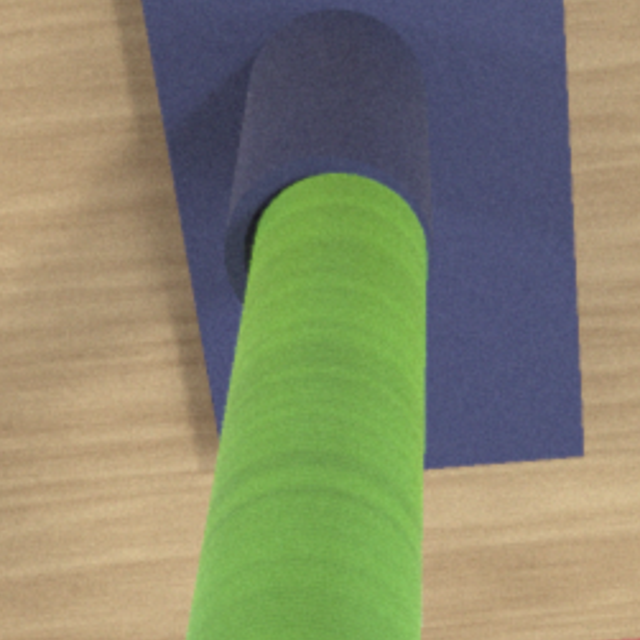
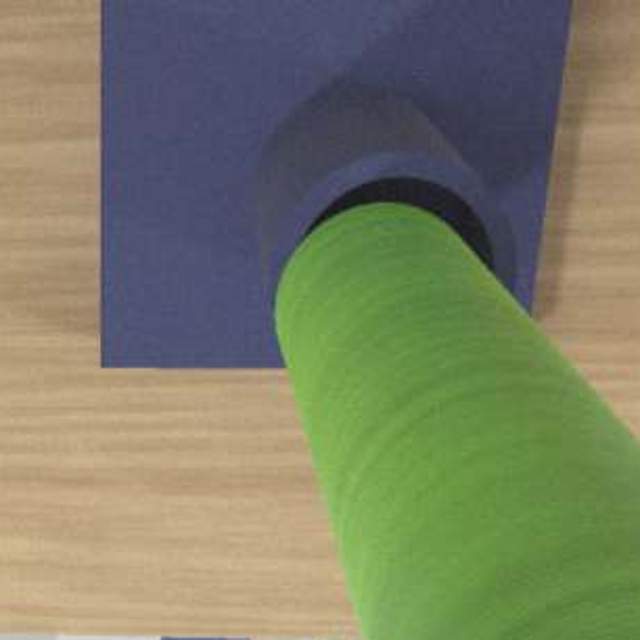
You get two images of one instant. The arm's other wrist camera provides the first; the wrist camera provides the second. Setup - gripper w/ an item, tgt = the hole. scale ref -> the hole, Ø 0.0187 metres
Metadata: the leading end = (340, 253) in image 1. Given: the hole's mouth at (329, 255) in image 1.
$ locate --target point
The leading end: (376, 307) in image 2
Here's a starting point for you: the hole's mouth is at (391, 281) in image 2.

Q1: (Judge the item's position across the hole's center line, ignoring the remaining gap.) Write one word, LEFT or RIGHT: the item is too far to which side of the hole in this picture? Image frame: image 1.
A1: RIGHT
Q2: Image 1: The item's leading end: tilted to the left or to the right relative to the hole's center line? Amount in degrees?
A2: right, 1°
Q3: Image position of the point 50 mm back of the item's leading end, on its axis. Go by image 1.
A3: (316, 516)
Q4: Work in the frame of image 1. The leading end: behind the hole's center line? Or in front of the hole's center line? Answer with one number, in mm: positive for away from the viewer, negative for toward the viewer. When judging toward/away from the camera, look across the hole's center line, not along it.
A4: -1.8
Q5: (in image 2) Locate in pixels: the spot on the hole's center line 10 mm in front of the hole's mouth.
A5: (403, 308)
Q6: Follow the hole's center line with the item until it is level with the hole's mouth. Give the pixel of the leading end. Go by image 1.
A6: (341, 241)
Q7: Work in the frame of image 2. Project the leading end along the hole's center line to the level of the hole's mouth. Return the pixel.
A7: (373, 299)
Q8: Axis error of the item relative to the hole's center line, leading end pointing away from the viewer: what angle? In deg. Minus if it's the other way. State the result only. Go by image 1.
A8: -1
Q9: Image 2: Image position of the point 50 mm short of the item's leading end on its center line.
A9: (472, 487)
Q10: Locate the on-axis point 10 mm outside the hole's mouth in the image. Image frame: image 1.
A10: (326, 297)
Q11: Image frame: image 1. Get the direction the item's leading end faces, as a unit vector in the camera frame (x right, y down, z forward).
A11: [-0.01, -0.60, 0.80]
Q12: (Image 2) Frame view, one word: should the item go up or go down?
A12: up
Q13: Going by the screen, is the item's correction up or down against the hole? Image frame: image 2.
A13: The correction is up on the screen.
